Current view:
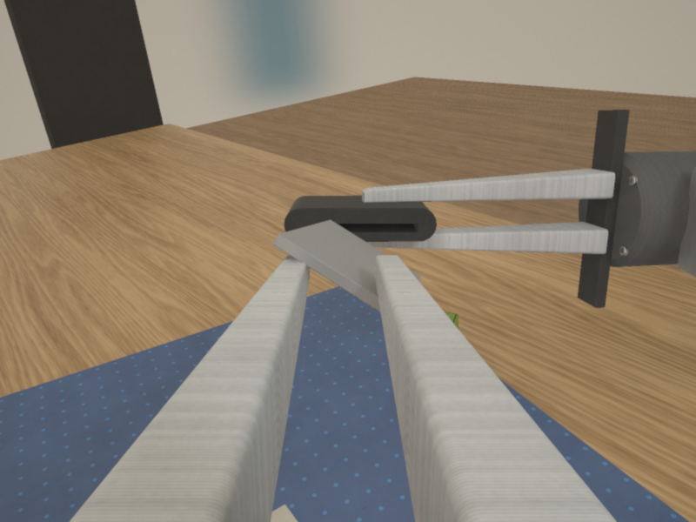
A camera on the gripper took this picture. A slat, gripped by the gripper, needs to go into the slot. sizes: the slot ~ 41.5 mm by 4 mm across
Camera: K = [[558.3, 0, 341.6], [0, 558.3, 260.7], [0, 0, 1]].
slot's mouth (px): [371, 227]
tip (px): [373, 250]
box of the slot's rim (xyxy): [325, 223, 418, 232]
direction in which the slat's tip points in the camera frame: [0.14, -0.12, 0.98]
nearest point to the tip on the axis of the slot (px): [376, 246]
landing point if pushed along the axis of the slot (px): [368, 231]
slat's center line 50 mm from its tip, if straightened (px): [382, 290]
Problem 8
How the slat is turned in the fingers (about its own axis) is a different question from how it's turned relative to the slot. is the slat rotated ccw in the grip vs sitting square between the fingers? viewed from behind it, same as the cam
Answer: no
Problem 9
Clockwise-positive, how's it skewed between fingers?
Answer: +31°
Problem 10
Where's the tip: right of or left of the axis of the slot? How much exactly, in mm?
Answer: left, 1 mm
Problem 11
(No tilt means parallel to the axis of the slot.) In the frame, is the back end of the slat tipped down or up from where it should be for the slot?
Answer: up
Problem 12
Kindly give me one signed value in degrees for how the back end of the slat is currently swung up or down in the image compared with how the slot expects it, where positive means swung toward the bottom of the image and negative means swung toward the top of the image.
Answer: -8°
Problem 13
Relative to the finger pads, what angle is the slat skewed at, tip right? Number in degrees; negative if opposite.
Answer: 8
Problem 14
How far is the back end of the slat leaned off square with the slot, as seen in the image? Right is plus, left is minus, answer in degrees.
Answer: -8°
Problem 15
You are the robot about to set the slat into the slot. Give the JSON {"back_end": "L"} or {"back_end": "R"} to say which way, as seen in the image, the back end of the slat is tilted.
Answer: {"back_end": "L"}
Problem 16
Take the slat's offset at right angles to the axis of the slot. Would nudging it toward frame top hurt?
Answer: No
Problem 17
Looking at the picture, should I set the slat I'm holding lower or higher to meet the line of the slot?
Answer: higher
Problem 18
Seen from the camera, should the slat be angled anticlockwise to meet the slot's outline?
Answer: Yes
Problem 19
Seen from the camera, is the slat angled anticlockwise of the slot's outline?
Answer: No
